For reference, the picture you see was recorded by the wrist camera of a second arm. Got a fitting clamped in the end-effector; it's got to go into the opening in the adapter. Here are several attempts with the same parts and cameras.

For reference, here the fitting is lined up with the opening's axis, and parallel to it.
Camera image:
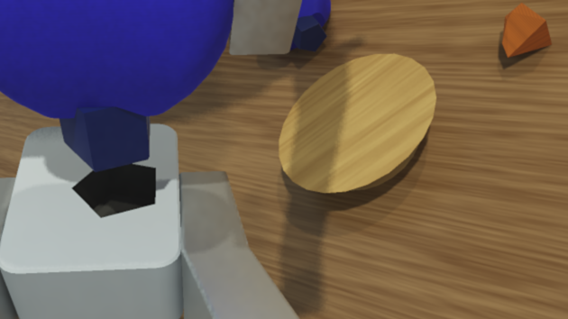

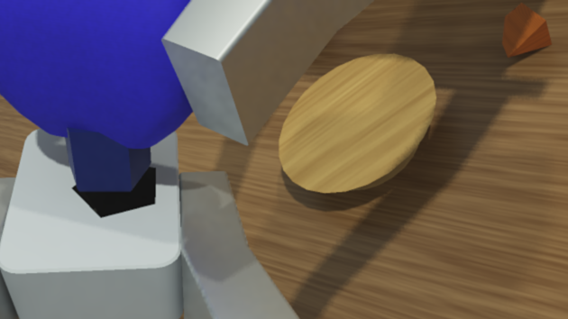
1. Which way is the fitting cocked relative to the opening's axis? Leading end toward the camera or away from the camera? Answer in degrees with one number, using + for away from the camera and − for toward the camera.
-9

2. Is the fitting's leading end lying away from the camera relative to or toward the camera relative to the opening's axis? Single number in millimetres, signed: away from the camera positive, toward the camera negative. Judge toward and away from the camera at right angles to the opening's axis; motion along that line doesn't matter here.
2.3

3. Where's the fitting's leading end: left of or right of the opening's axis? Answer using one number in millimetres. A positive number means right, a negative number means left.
-1.3
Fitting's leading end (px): (109, 172)

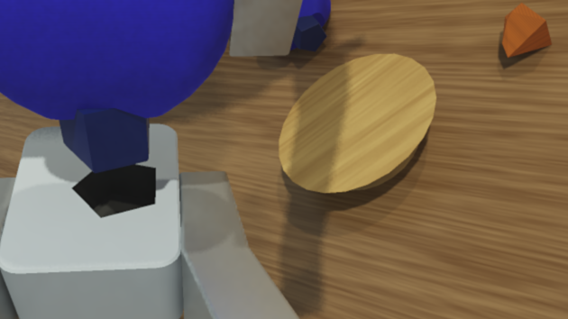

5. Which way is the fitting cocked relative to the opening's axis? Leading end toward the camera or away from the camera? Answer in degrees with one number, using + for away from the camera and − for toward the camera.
0

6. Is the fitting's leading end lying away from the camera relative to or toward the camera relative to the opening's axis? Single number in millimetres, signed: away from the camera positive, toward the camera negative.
0.1

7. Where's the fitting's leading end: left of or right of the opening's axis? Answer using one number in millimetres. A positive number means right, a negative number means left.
-0.1
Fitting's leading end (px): (111, 145)

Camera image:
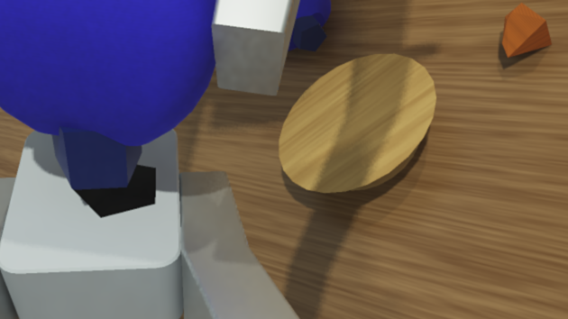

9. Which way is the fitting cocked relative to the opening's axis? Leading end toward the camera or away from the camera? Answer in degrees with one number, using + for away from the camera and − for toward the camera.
-2

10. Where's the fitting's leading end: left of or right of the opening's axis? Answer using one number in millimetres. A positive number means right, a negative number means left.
-2.9
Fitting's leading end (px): (99, 166)
